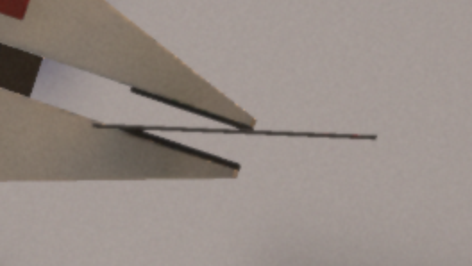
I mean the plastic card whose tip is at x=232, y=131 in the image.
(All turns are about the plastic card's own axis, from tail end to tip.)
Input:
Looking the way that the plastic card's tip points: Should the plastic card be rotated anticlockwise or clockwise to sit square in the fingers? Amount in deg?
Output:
anticlockwise, 16°
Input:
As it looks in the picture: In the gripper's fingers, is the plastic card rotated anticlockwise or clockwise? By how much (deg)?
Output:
anticlockwise, 16°
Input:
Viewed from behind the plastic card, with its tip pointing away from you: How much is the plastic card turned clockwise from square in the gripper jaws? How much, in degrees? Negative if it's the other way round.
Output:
16
